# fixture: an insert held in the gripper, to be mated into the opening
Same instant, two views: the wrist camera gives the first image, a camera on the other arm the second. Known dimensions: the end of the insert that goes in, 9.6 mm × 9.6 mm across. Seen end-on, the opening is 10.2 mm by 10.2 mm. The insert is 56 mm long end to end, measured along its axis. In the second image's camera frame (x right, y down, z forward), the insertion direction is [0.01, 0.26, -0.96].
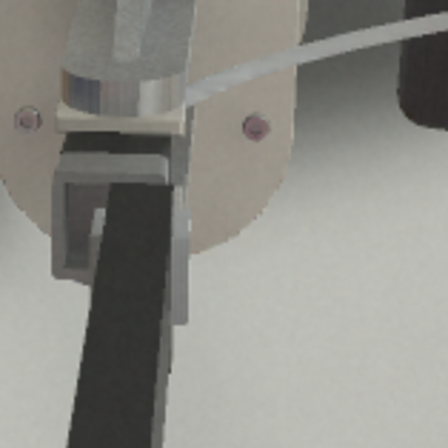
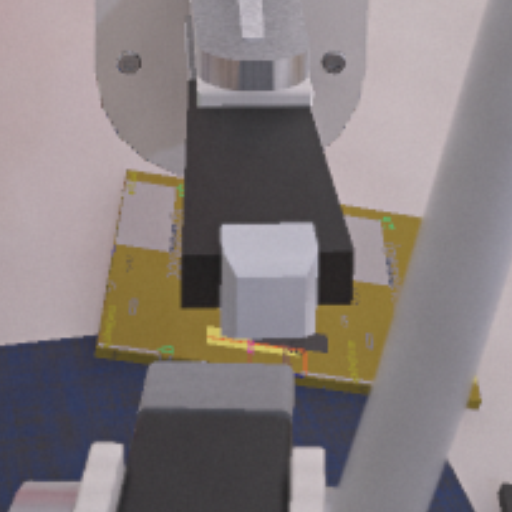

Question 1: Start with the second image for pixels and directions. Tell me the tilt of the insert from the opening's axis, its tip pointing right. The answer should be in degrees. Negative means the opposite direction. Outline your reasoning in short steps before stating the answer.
Tip at (271, 307)
50 mm back along its center line: (246, 114)
If it were straight, that would be at (284, 109)
The difference has a component of 36.6 px left
At about 7.1 px/mm, that's 36.6 / 7.1 = 5.2 mm
Its tail end leans asin(5.2 / 50) = 6° that way, so its tip points right
Answer: +6

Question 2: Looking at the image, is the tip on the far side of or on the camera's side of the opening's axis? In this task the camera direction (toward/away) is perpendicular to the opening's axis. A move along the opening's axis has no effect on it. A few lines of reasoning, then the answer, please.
The second image: tip at (271, 307), opening at (220, 425)
The first image: tip at (144, 238), opening at (108, 227)
Let g be the gap along the axis, d the offset away from the second image's camera, and s the offset to the right in the second image
s ≈ 3.7 mm
In the second image it looks 11.1 mm out along the axis: 0.61 g - 0.79 d + 0.02 s = 11.1
In the first image it looks 3.8 mm across the axis (right is positive): -0.98 d - 0.21 s = 3.8
Solving: g = 12.0 mm, d = -4.7 mm
Answer: camera's side

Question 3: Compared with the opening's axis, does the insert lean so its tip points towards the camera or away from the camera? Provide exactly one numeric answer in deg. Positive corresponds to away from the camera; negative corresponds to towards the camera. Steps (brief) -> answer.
Tip at (271, 307)
50 mm back along its center line: (246, 114)
If it were straight, that would be at (284, 109)
The difference has a component of 6.7 px away from the camera
At about 6.6 px/mm, that's 6.7 / 6.6 = 1.0 mm
Its tail end leans asin(1.0 / 50) = 1° that way, so its tip points towards the camera
Answer: -1

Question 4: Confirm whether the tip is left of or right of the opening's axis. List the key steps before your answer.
Tip at (271, 307), opening at (220, 425)
Gap along the axis ≈ 11.9 mm
Pushed straight in, it lands at (266, 383)
Its miss has a component of 41.9 px right
Scale that way ≈ 11.26 px/mm
Offset = 41.9 / 11.26 = 3.7 mm
Answer: right

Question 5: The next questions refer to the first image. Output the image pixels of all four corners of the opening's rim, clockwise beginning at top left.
(64, 183), (154, 185), (152, 271), (62, 268)

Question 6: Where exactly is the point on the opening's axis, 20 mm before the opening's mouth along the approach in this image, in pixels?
(93, 310)

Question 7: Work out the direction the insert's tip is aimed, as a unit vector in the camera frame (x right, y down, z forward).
[0.00, -0.25, 0.97]

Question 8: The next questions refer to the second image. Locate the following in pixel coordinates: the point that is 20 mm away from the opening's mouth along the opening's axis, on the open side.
(235, 301)

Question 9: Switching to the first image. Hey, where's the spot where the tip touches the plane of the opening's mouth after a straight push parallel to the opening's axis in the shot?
(149, 194)

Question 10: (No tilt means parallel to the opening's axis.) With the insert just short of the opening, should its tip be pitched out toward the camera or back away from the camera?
Back away from the camera

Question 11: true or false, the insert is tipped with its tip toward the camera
true
